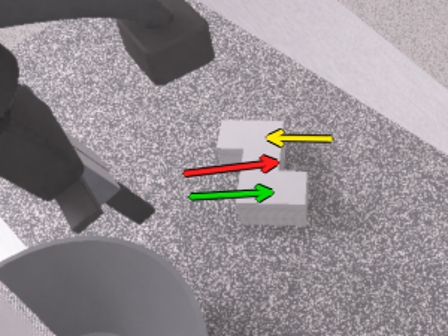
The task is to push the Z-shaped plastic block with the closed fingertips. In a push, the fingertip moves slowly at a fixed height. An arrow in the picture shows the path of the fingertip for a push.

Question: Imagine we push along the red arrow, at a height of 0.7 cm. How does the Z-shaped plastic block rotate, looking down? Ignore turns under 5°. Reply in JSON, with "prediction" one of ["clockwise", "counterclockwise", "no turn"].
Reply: {"prediction": "clockwise"}
